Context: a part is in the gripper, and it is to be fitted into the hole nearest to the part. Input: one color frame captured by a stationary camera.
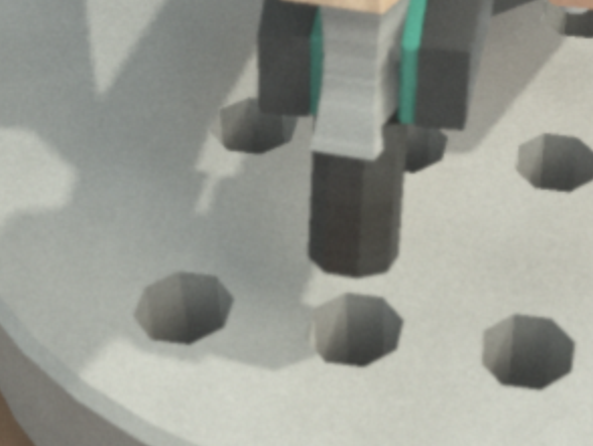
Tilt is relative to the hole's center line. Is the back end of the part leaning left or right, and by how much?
Right, 5°

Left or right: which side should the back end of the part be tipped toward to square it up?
Left

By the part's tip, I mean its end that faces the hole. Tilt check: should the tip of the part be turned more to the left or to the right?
right

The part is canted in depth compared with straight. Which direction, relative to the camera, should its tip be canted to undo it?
Away from the camera

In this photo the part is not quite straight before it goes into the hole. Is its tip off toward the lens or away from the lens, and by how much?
Toward the lens, 21°

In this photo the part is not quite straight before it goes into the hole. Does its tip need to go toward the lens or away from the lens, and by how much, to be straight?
Away from the lens, 21°

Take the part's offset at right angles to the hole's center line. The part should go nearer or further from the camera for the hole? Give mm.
Nearer, 1 mm.

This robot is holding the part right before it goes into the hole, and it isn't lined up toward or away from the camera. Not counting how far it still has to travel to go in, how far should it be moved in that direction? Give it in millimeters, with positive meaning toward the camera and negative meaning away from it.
+1 mm

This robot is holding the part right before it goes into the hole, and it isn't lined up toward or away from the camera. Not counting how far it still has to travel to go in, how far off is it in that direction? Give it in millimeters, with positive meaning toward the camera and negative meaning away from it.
-1 mm
